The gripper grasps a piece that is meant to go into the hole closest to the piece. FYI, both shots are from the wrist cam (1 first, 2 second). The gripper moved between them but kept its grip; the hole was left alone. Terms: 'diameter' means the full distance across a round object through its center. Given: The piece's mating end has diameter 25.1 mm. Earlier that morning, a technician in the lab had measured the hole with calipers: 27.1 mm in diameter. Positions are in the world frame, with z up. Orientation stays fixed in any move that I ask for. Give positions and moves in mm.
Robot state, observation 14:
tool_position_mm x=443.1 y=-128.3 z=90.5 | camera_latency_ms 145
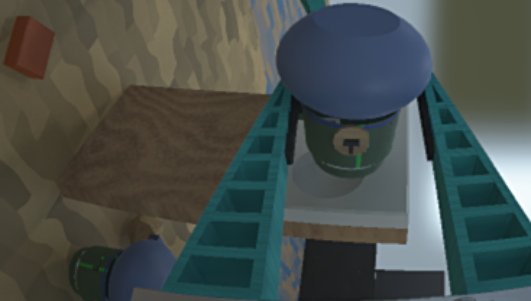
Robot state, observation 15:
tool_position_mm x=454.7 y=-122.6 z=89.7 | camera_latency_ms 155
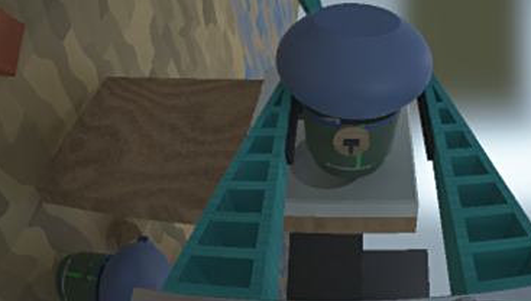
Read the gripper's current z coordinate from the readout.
89.7
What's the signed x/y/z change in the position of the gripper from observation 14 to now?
x=11.6 y=5.7 z=-0.8
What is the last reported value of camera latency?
155 ms
